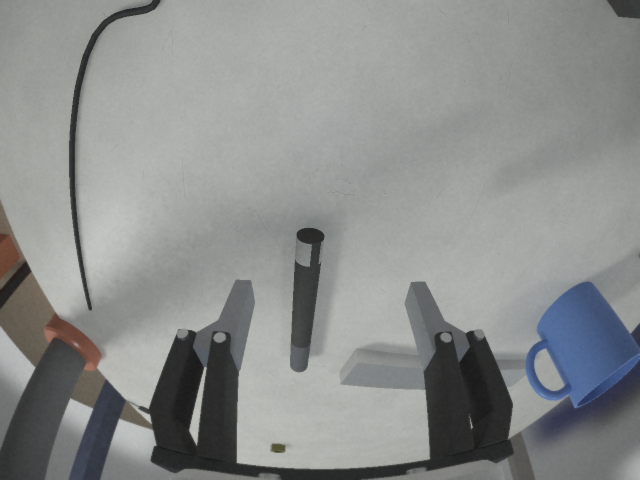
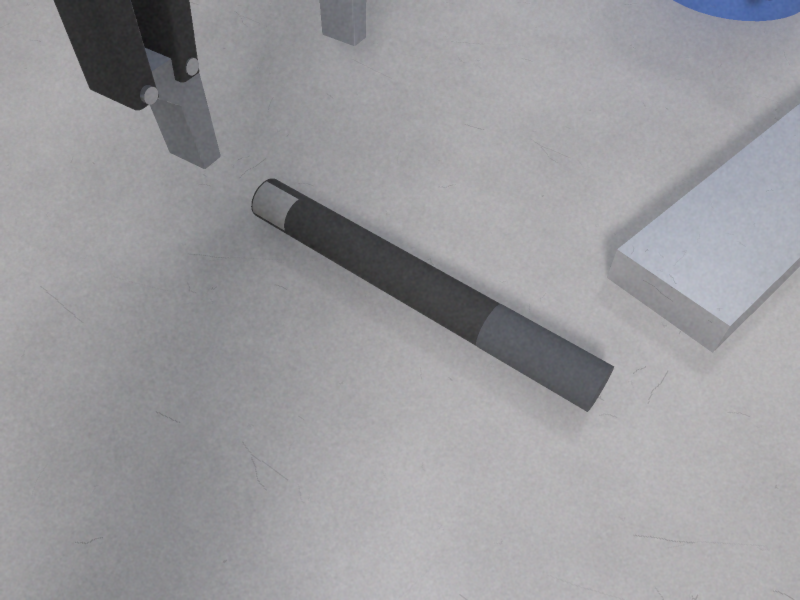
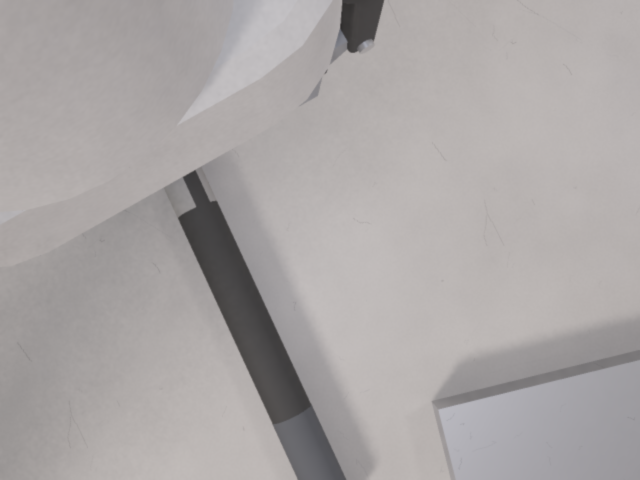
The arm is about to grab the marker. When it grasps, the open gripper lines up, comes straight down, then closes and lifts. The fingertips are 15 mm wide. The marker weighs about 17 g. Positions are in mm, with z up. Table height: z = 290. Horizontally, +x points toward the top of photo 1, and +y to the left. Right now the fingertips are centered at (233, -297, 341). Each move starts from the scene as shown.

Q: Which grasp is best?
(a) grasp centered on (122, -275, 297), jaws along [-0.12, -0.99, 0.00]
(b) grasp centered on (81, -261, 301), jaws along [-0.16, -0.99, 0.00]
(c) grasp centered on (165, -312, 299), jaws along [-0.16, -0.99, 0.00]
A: (a)

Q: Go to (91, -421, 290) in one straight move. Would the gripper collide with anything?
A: Yes.

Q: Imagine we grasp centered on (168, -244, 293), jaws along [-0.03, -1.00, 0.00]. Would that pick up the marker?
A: No

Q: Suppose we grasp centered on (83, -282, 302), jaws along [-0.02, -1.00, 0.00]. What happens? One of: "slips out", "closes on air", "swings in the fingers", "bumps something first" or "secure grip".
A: bumps something first

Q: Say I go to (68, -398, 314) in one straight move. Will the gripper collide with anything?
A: No

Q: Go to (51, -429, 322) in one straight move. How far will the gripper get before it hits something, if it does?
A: All the way
